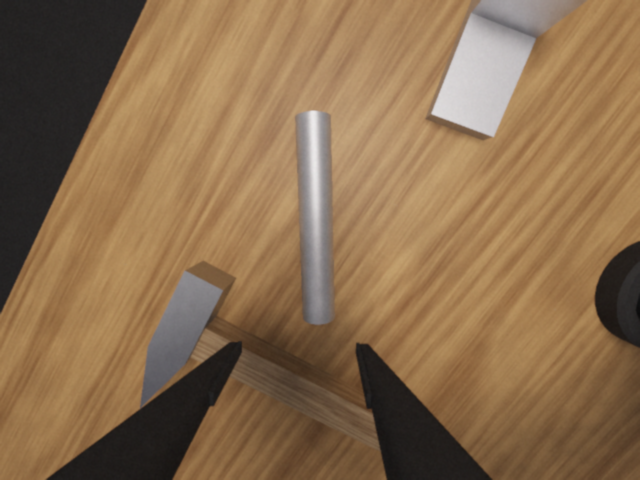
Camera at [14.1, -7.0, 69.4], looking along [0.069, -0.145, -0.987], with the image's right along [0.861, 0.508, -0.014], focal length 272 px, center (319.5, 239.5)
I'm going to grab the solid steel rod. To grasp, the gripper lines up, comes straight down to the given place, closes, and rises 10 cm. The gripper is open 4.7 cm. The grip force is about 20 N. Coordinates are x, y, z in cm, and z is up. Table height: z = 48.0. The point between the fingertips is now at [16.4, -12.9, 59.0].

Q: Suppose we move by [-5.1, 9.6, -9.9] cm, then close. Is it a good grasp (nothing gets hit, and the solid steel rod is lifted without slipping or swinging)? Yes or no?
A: No

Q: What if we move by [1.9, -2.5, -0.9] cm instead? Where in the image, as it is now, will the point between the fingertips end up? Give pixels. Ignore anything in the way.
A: [308, 399]

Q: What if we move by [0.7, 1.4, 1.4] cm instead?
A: [331, 348]
